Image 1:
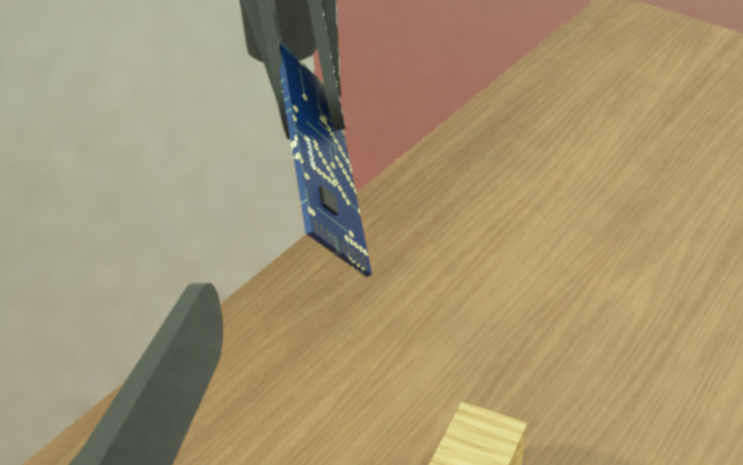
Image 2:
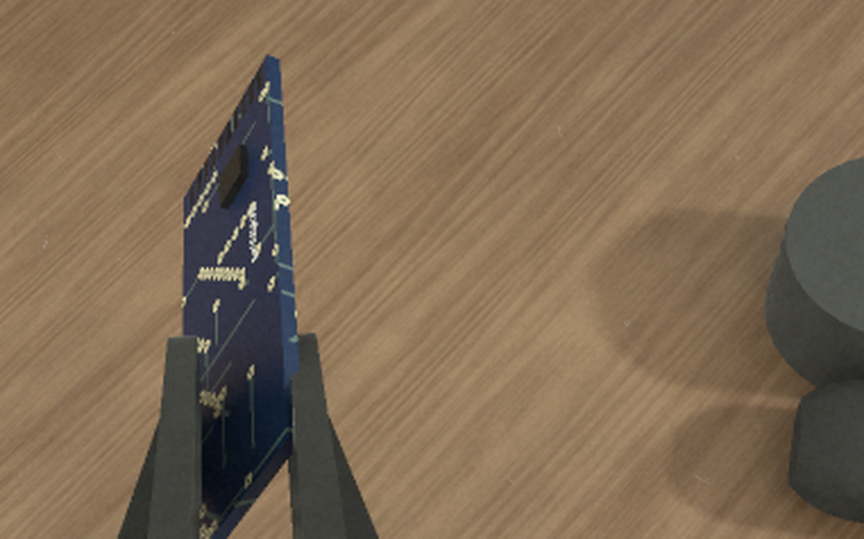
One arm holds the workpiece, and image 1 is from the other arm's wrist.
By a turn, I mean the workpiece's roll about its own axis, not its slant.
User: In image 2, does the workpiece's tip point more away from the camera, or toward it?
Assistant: Away
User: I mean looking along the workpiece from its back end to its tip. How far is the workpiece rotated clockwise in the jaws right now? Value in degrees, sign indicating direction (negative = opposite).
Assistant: 27
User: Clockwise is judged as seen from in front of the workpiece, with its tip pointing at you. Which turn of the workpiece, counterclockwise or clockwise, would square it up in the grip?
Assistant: Clockwise
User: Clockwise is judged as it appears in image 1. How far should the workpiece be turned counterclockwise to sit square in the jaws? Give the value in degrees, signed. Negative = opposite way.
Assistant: -27
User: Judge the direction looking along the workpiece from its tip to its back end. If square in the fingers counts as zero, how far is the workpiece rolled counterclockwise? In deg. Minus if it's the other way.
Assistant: 27
